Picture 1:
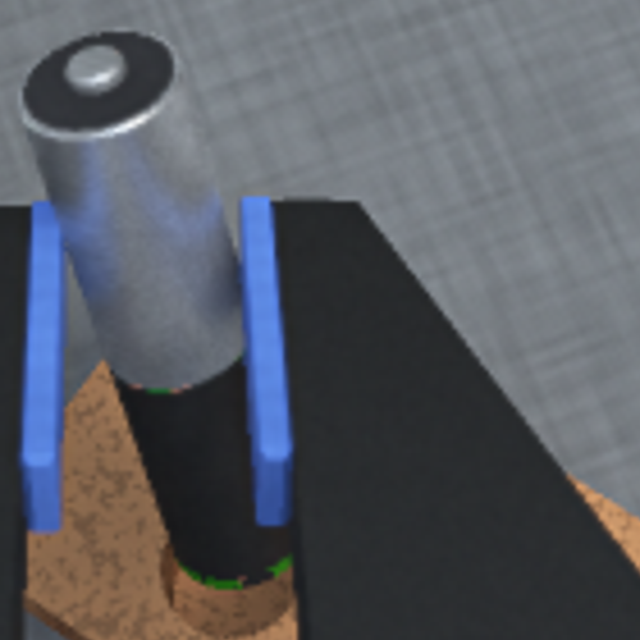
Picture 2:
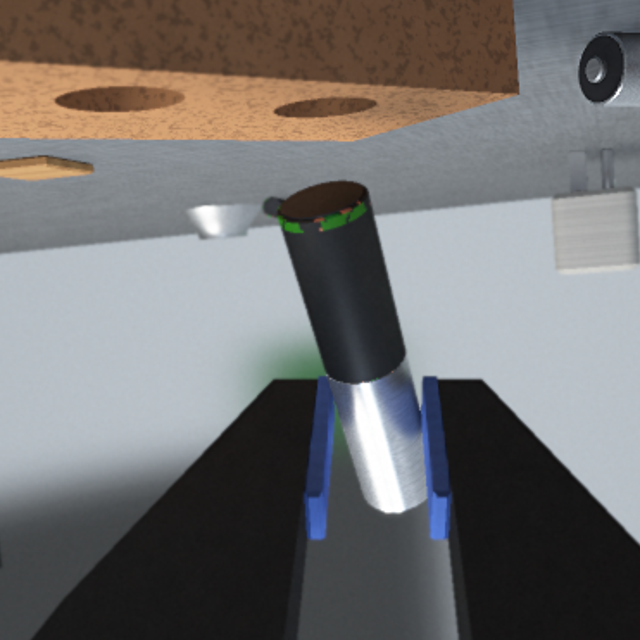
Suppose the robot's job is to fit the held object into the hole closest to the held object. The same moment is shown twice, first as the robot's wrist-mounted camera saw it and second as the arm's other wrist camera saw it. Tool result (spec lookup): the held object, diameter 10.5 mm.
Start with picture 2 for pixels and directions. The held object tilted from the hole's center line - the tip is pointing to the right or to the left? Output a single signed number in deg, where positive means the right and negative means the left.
-9
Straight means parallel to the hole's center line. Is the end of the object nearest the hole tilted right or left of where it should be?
left
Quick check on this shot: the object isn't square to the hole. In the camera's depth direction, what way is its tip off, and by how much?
Toward the camera, 25°
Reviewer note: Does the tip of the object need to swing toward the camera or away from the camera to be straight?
The tip needs to swing 25° away from the camera.
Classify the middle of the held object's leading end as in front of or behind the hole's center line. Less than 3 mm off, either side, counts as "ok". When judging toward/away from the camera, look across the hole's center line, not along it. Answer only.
ok
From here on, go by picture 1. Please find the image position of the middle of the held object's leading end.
(241, 536)
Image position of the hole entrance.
(231, 567)
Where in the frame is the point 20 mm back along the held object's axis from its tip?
(184, 352)
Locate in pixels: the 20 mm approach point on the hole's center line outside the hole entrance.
(213, 501)
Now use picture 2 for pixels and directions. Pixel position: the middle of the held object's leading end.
(321, 198)
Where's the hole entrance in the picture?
(325, 108)
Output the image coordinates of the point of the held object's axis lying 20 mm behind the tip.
(361, 346)
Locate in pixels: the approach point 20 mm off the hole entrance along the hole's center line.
(343, 290)
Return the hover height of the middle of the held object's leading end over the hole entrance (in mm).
10
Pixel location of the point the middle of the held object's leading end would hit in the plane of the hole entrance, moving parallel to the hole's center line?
(312, 109)
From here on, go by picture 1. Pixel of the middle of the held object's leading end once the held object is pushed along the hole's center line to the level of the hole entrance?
(249, 566)
